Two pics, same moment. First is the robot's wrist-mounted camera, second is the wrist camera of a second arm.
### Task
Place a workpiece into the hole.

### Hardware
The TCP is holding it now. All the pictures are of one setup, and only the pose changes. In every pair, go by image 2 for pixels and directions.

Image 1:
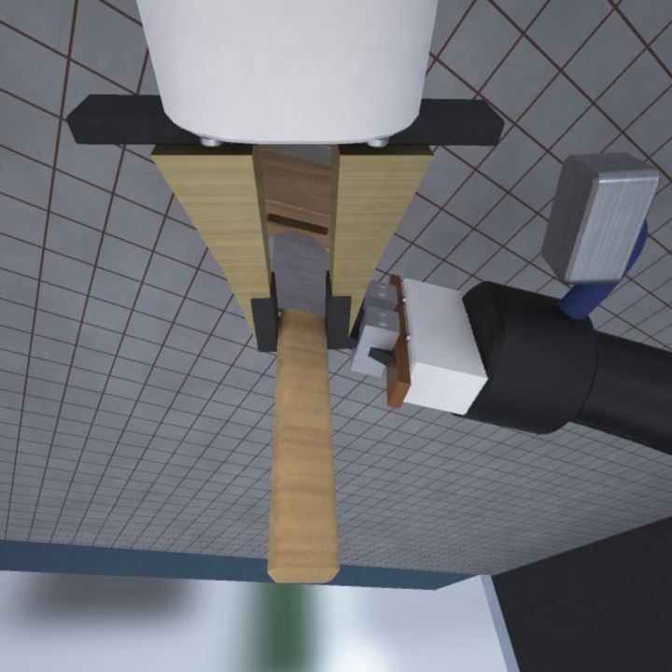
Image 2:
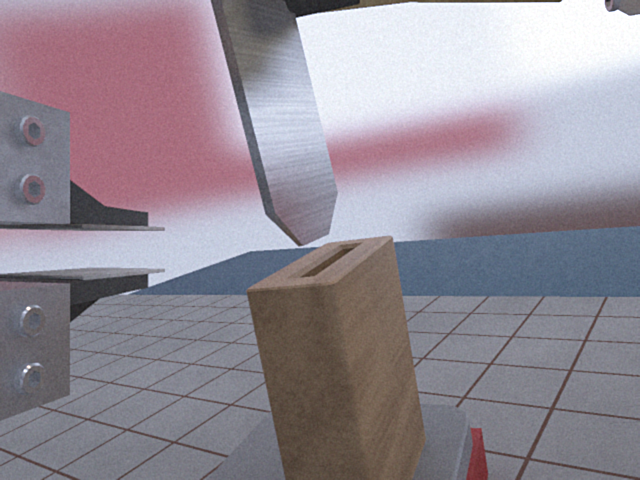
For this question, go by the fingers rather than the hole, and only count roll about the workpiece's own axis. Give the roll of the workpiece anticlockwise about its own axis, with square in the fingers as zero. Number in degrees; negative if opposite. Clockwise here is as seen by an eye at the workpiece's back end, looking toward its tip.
-22.3
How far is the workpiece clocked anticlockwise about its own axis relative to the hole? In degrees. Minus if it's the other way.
-6.0
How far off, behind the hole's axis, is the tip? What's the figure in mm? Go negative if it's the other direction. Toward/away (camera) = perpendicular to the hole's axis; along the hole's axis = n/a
-1.2
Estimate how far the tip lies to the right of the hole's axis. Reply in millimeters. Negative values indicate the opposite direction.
-2.2
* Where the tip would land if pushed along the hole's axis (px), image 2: [318, 261]

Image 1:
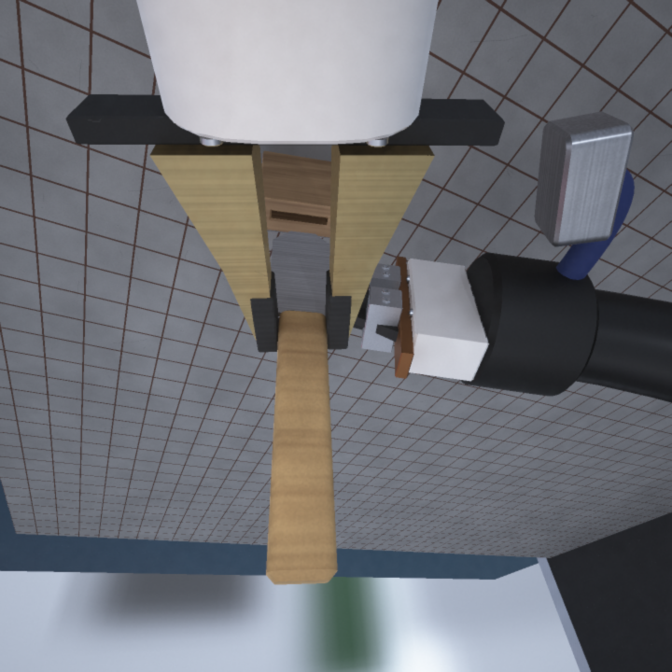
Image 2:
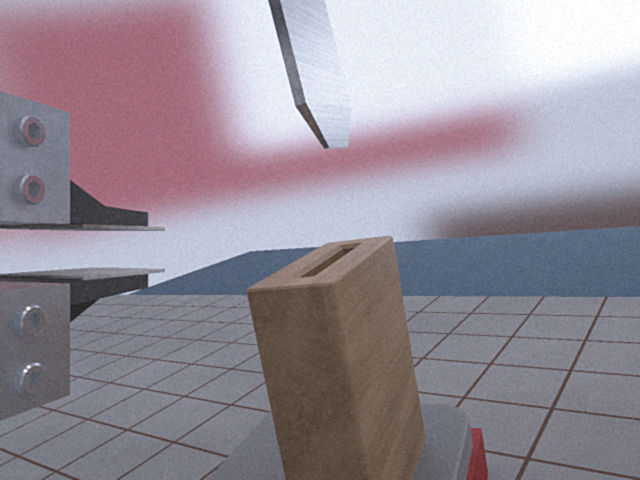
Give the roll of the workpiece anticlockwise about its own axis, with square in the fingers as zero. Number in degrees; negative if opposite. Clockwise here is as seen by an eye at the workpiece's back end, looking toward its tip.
-7.9
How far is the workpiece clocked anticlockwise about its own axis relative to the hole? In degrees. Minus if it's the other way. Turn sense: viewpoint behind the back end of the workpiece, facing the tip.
1.2
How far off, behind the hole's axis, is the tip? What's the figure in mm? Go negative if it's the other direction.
-2.3
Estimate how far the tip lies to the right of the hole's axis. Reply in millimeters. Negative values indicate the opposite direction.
5.5
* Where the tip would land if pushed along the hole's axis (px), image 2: [355, 255]
